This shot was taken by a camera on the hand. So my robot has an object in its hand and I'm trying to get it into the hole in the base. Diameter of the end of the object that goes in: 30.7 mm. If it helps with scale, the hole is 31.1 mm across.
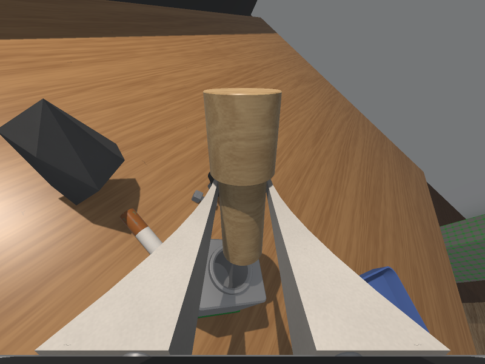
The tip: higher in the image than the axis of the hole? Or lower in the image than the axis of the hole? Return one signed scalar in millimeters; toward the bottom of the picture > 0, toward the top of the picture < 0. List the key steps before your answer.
Tip at [242, 250], hole at [232, 266]
Gap along the axis ≈ 17.8 mm
Pushed straight in, it lands at [232, 258]
Its miss has a component of 7.0 px toward the top of the picture
Scale that way ≈ 1.25 px/mm
Offset = 7.0 / 1.25 = 5.6 mm
Answer: -5.6
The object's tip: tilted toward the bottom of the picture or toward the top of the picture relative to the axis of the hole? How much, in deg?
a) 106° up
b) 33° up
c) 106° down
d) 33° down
d
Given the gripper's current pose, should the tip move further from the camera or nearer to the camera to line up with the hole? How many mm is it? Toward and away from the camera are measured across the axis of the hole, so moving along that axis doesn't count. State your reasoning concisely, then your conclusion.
Tip at [242, 250], hole at [232, 266]
Gap along the axis ≈ 17.8 mm
Pushed straight in, it lands at [232, 258]
Its miss has a component of 4.9 px further from the camera
Scale that way ≈ 1.06 px/mm
Offset = 4.9 / 1.06 = 4.6 mm
Answer: nearer, 4.6 mm
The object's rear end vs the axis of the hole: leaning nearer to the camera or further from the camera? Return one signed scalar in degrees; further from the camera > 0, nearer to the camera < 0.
-8
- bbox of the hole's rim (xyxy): [215, 248, 248, 287]
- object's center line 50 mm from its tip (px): [242, 198]
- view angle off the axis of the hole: 30°
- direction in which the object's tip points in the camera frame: [0.00, 0.88, 0.48]
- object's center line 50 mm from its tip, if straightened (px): [279, 222]
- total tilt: 34°
